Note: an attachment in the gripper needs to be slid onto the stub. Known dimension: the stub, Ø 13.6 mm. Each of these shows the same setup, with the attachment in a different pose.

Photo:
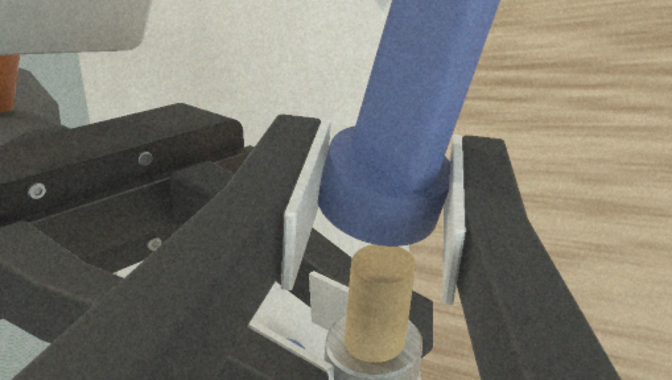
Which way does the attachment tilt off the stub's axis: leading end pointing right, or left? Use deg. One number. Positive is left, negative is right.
10

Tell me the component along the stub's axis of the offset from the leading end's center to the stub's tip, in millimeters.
17.0

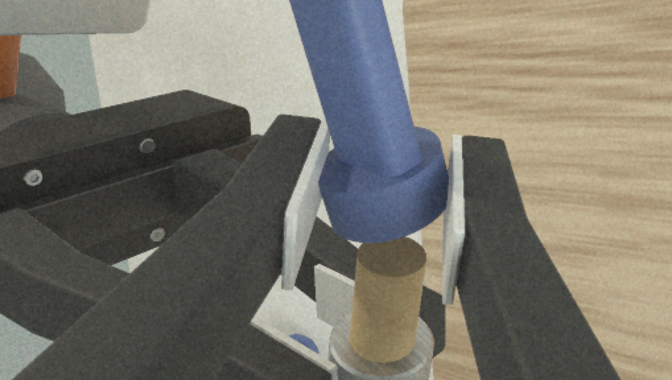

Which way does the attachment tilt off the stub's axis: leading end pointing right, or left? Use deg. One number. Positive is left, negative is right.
-19

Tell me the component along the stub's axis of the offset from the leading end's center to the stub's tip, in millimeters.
8.7

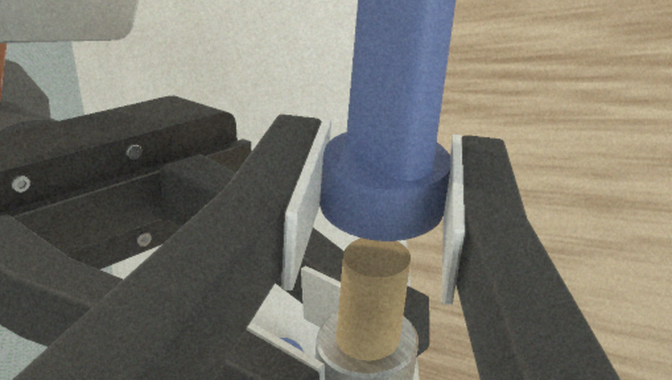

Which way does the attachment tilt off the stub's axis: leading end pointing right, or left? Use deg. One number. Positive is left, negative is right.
0

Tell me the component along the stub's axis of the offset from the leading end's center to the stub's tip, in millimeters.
12.0

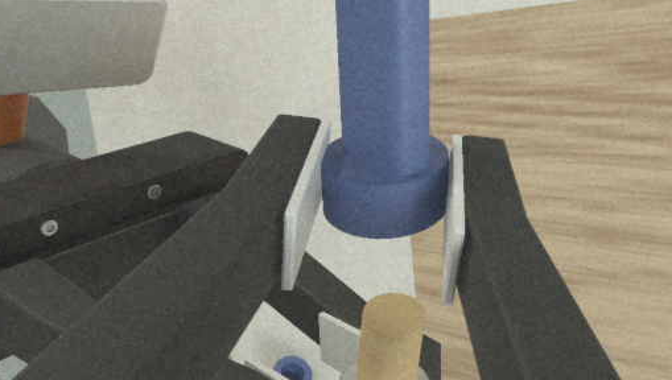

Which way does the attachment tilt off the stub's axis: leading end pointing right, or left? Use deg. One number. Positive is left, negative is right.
-7

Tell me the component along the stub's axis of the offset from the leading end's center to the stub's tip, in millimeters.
29.3

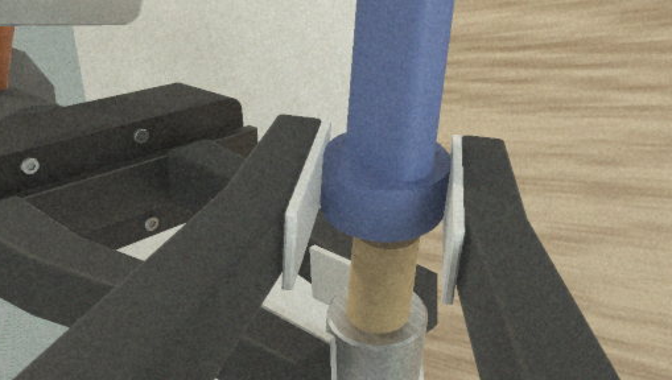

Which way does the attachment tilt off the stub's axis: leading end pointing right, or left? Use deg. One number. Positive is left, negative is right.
0

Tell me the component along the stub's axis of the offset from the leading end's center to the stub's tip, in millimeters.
7.2

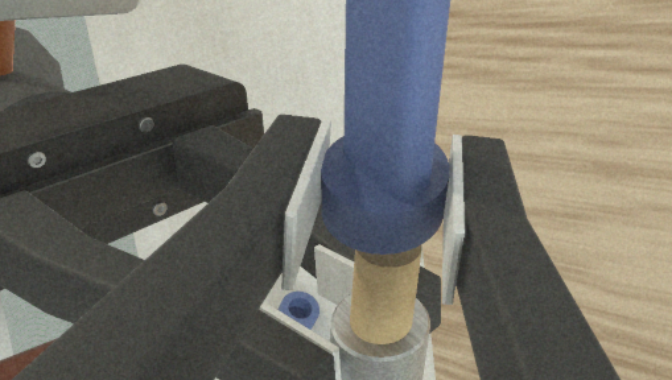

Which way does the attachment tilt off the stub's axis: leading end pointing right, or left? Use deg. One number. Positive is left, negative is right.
-1

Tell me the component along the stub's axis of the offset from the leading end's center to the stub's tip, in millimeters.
9.0

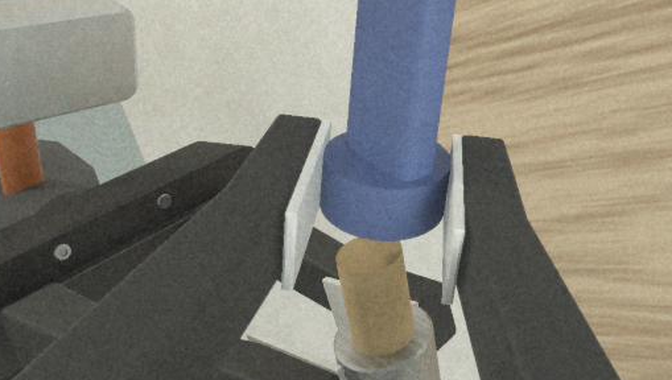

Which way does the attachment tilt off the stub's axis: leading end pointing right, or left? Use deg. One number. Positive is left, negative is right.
13

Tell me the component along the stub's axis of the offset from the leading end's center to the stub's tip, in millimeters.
11.9

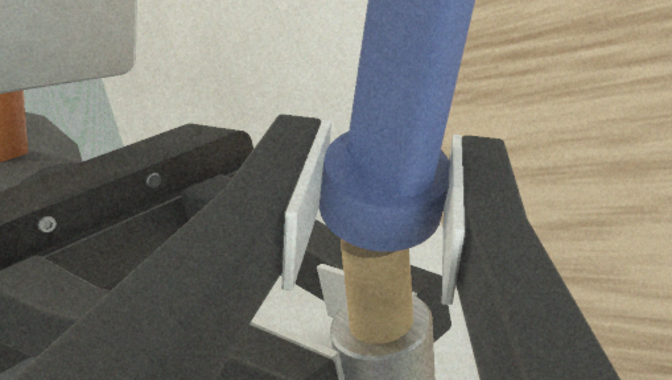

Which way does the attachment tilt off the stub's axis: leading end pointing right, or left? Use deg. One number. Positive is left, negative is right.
11

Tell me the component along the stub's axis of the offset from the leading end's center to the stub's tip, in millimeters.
7.0
